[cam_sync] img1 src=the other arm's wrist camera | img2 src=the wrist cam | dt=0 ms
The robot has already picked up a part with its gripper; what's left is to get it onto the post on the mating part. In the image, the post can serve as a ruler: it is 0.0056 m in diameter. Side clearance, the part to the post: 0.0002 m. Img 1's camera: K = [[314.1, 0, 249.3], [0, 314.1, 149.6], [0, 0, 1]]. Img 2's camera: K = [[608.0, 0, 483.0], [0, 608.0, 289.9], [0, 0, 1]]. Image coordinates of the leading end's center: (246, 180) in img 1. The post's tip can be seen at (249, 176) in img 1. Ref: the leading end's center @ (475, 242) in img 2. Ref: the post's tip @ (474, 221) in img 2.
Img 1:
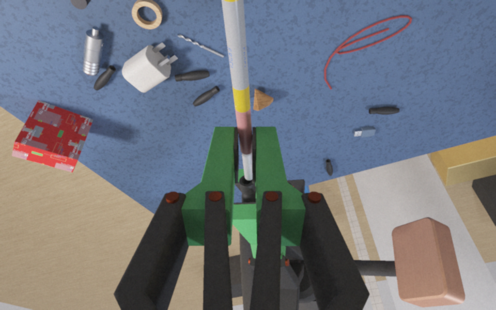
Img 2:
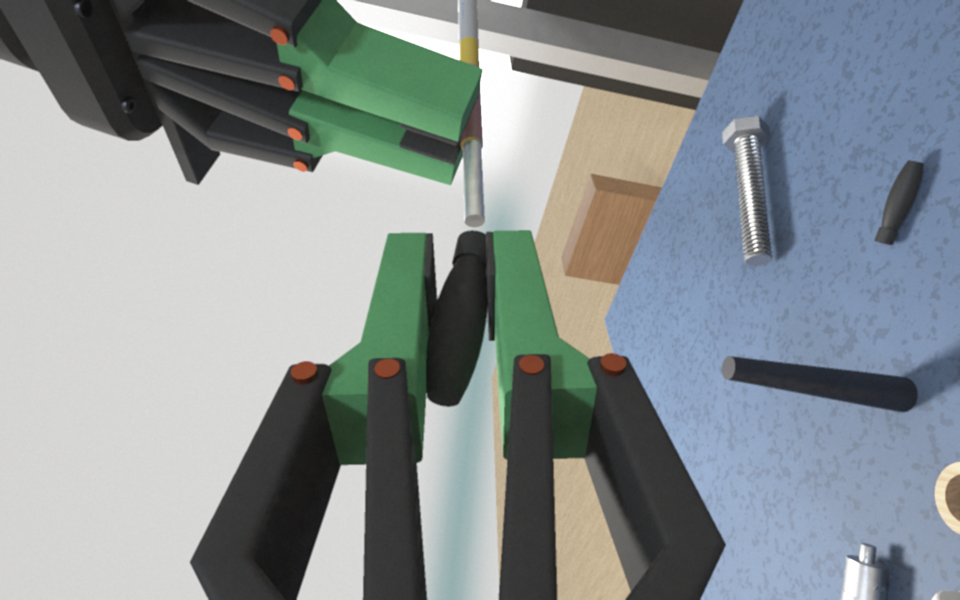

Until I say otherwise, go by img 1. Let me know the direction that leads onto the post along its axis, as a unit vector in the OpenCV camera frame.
[-0.05, -0.56, -0.82]
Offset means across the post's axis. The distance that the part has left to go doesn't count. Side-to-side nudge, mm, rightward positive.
1.8 mm
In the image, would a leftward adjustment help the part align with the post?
No
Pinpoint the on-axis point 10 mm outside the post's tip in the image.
(250, 184)
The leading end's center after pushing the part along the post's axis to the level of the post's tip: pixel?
(246, 175)
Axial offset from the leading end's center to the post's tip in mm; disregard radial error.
5.6 mm
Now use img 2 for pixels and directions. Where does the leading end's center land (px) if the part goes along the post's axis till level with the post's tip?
(474, 225)
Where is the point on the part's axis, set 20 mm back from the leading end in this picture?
(463, 301)
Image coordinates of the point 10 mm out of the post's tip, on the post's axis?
(475, 251)
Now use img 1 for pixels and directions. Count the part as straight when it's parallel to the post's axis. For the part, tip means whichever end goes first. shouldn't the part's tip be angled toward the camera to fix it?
yes
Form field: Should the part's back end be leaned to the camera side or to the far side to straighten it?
The back end should be leaned 11° to the far side.
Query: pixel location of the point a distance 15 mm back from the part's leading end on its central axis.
(249, 195)
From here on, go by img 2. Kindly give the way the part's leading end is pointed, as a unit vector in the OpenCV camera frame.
[0.14, -0.78, 0.61]
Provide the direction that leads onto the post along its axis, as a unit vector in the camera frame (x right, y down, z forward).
[-0.03, -0.85, 0.53]
